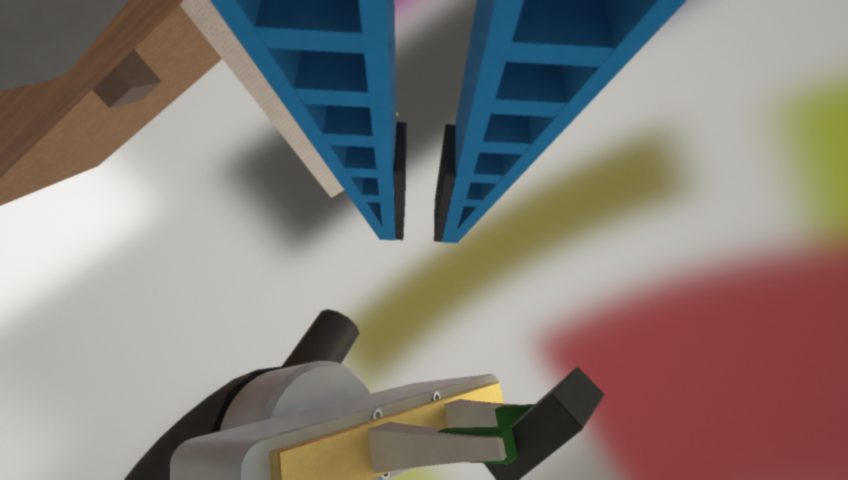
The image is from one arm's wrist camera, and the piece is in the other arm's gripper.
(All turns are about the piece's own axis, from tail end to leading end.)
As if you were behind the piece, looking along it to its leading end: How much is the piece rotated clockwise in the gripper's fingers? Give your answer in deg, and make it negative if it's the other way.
10
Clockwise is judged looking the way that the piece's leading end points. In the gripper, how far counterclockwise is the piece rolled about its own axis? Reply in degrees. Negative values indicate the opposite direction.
-10
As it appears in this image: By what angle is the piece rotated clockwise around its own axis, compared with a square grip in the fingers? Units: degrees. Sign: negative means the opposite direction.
-10
